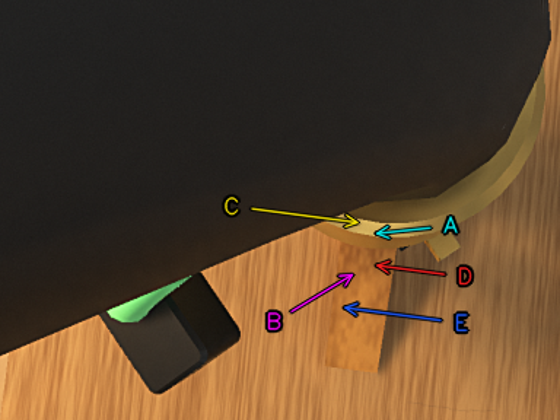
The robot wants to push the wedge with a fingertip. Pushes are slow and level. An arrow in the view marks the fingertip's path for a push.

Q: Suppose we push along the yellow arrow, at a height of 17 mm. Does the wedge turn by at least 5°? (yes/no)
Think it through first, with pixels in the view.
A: The push goes from [251, 208] to [357, 222].
In the view, it goes mostly right.
The center of mass is at [364, 264].
The push's line passes above the center of mass.
Pushing right, above the center of mass, turns it clockwise.
Answer: yes
